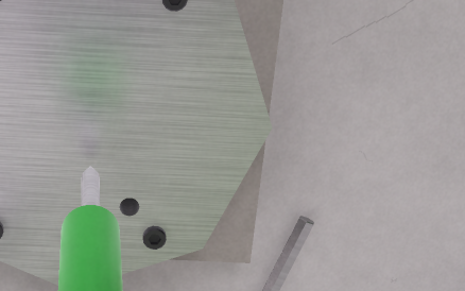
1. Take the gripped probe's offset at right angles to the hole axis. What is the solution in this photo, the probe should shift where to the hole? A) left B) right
B
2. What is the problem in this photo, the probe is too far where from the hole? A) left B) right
A
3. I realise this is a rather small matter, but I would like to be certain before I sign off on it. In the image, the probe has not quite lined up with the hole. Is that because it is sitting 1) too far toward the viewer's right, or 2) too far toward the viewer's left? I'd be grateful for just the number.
2
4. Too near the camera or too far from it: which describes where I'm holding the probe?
Too near the camera.
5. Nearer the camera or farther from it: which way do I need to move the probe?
Farther from it.
